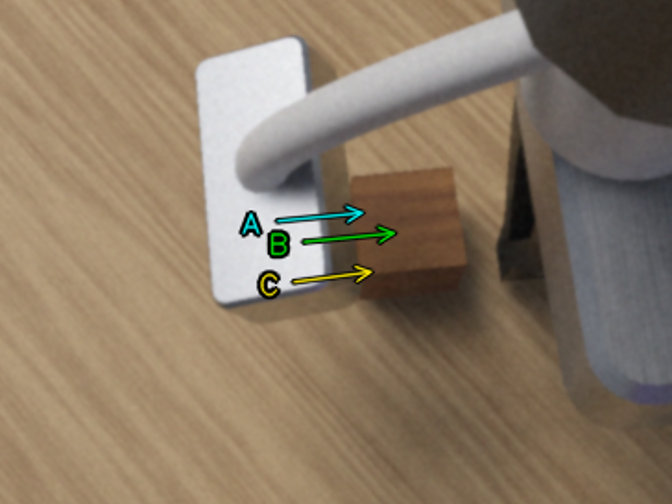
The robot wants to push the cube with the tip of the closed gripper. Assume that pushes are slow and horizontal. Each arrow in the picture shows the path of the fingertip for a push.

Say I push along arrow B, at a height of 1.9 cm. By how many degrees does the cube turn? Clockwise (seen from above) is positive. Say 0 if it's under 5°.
0
